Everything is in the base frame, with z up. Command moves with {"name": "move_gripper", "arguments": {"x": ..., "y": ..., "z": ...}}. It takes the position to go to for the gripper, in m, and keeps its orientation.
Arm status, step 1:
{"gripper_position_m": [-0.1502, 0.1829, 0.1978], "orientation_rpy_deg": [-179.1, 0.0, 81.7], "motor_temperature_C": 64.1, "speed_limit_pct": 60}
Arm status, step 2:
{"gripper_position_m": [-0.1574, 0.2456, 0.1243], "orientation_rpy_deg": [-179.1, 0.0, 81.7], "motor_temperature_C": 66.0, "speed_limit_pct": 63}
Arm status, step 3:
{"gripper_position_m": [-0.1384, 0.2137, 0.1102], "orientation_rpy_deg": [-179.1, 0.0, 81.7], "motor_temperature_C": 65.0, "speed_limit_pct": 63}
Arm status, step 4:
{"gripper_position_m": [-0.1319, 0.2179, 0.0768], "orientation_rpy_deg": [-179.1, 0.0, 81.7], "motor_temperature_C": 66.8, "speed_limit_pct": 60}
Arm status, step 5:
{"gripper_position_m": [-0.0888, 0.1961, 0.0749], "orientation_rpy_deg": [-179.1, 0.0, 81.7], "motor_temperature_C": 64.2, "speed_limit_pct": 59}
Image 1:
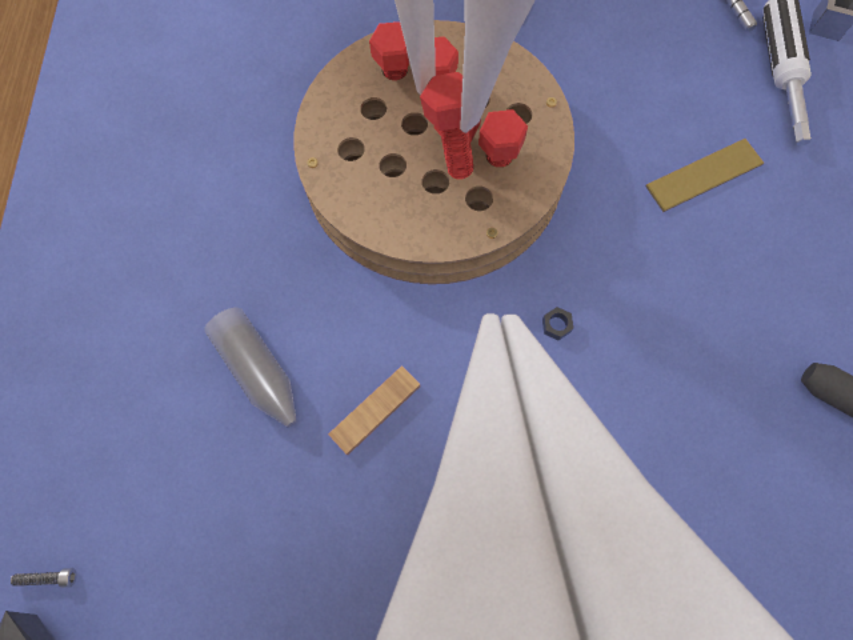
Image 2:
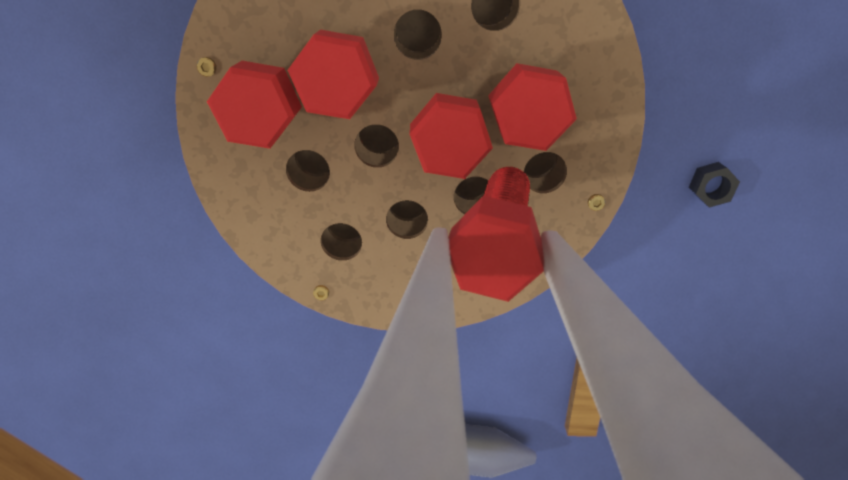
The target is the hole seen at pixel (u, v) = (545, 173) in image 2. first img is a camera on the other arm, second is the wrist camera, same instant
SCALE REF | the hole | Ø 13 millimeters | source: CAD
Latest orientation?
[-179.1, 0.0, 81.7]
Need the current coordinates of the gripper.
[-0.0888, 0.1961, 0.0749]
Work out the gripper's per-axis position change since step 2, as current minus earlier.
[0.0686, -0.0495, -0.0494]
